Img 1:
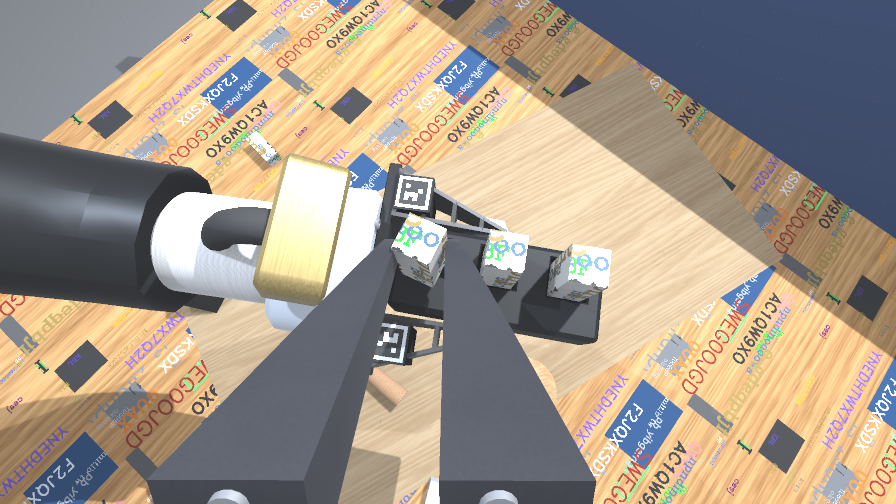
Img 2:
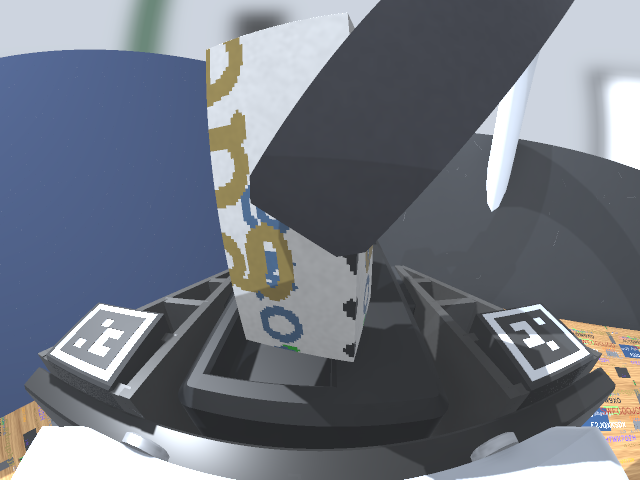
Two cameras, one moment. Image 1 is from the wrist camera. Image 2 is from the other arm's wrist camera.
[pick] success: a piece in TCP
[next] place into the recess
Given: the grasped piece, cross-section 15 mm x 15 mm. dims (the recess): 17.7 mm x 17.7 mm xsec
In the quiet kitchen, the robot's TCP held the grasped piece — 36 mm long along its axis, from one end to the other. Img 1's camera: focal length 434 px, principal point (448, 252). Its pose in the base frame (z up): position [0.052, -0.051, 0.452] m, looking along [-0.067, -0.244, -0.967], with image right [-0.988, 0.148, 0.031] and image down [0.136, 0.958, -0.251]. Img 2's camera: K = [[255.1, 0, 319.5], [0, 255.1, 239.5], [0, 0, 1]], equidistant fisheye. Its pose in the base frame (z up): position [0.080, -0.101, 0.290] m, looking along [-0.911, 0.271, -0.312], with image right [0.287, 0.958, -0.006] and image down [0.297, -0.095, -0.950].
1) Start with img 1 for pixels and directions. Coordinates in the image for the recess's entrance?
(428, 255)
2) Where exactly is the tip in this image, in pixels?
(425, 265)
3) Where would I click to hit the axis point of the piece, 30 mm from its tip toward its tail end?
(420, 243)
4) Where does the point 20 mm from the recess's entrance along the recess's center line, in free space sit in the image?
(426, 243)
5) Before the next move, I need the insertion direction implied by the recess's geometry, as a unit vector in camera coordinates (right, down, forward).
[0.00, 0.25, 0.97]
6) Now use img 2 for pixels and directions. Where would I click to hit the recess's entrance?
(277, 338)
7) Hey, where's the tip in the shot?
(314, 317)
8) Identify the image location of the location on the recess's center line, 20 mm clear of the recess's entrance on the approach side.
(266, 218)
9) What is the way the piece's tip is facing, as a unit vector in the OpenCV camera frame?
[0.05, 0.93, 0.36]
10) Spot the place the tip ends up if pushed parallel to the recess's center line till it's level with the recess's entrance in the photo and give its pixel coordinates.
(314, 341)
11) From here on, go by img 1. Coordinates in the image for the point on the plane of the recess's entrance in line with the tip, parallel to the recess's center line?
(425, 268)
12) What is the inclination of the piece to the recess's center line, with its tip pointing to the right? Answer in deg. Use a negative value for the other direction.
1
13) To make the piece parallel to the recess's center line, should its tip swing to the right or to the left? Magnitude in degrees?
left, 1 deg
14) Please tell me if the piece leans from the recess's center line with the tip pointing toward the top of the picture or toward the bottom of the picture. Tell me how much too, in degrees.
down, 3 deg
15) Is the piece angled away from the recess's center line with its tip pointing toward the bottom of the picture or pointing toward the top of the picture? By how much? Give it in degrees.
down, 3 deg
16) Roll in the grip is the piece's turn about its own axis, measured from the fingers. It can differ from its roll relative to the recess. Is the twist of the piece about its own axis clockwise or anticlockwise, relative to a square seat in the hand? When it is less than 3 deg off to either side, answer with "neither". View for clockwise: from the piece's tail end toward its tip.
clockwise
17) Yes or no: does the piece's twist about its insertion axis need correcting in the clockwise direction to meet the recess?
No
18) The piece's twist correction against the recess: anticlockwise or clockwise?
The twist correction is anticlockwise.
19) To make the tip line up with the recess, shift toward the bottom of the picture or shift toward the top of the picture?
up
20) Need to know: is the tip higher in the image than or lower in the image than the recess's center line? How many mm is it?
lower, 5.9 mm
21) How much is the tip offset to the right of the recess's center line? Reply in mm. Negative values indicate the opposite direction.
-1.3
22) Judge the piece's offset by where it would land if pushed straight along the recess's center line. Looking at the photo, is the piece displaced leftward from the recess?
Yes
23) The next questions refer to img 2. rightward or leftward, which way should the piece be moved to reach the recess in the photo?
leftward
